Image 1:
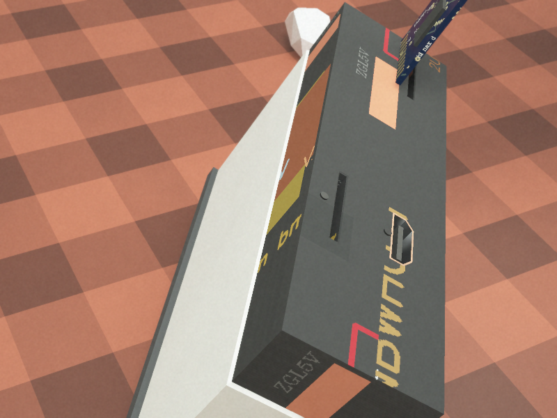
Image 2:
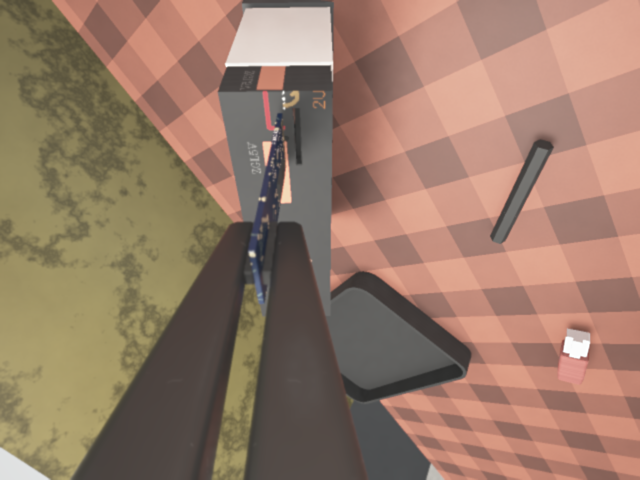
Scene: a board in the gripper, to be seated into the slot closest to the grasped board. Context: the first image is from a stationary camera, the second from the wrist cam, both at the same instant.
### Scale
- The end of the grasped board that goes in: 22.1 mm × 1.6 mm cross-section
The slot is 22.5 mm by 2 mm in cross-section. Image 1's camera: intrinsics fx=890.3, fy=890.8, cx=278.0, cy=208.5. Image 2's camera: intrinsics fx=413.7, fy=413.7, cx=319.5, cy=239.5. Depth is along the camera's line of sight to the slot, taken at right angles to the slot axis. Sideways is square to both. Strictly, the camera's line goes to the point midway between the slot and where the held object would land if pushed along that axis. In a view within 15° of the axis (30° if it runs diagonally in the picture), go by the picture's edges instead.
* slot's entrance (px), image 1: [412, 76]
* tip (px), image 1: [400, 62]
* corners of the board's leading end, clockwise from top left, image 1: [400, 41], [405, 43], [400, 85], [395, 83]
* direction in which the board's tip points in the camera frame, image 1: [-0.46, 0.61, 0.65]
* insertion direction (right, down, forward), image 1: [-0.51, 0.61, 0.61]
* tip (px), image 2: [282, 141]
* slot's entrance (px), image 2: [297, 138]
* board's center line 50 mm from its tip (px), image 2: [262, 250]
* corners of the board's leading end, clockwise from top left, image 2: [277, 112], [282, 112], [286, 166], [282, 166]
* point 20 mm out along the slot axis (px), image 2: [295, 173]
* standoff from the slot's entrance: 1.7 mm
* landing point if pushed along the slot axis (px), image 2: [282, 138]
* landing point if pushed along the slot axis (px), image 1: [396, 66]
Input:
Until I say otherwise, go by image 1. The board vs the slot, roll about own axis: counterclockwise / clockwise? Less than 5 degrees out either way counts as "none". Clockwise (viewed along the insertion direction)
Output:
none
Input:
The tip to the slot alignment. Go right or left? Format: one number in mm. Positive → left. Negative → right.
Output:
-5.0
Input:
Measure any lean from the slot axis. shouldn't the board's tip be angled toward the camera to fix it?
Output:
yes
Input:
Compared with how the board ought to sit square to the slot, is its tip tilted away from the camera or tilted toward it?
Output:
Away from the camera
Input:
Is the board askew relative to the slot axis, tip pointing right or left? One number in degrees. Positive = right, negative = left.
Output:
2
